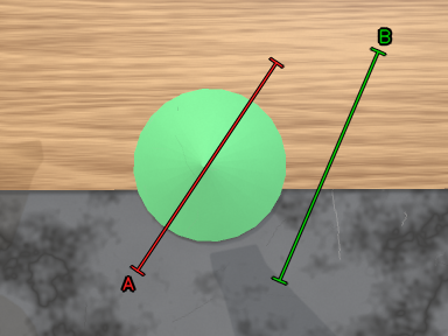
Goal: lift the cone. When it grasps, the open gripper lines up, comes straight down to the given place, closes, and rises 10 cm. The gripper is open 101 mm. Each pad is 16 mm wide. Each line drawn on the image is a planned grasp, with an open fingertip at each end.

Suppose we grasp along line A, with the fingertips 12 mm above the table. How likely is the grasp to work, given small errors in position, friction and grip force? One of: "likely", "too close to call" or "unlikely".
unlikely
